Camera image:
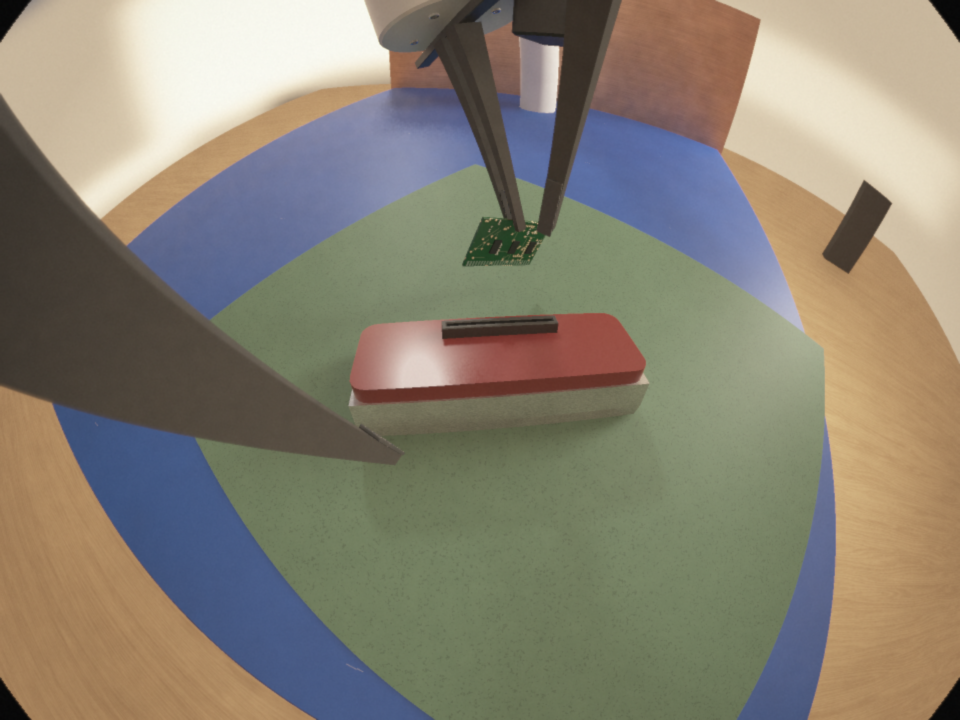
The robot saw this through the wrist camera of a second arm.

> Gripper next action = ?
Swing the held PCB's tail end 21° left and 7° away from the camera, pivoting on its leading end. Turn it 27° clockwise, as seen from its tail end. Move the held PCB 2.6 mm right and 53.4 mm towards the camera. Then guide it straight in.

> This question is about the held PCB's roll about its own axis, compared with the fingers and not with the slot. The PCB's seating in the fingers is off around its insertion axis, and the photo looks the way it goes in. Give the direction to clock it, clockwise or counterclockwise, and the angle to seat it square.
clockwise, 13°

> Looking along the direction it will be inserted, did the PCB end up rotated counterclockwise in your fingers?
Yes

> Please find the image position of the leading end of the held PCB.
(497, 265)

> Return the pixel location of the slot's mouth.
(500, 321)

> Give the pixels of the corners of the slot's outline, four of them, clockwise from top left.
(446, 322), (551, 317), (553, 320), (446, 325)

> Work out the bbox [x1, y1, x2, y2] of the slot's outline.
[446, 317, 553, 325]

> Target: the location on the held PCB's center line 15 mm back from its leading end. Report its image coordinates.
(507, 245)

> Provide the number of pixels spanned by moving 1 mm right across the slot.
2.0

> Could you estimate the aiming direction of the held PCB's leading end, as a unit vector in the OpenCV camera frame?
[-0.36, 0.63, 0.69]

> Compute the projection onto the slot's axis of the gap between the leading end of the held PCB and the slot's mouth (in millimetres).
6.2

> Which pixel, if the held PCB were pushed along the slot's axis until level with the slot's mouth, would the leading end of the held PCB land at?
(497, 274)
